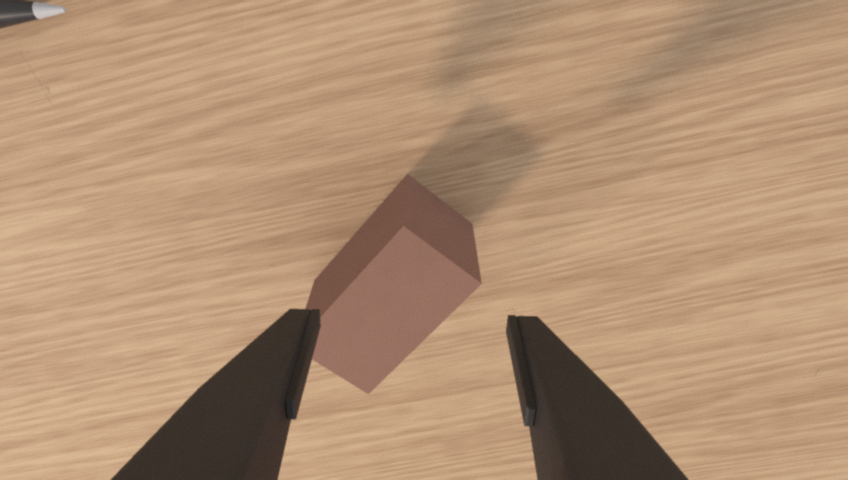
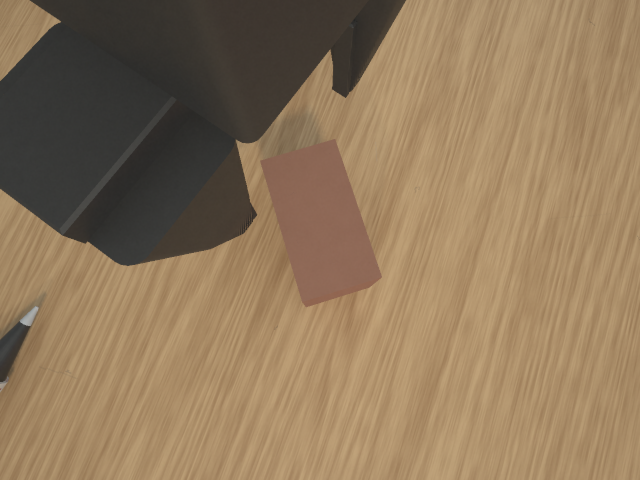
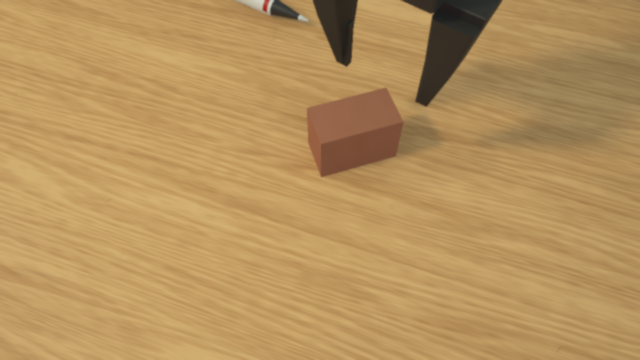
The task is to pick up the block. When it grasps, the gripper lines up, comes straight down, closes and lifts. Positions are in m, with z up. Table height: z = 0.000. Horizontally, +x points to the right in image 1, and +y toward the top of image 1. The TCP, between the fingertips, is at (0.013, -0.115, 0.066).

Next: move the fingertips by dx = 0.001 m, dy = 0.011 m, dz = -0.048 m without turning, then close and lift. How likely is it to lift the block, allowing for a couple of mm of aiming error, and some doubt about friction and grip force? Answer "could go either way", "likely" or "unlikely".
unlikely
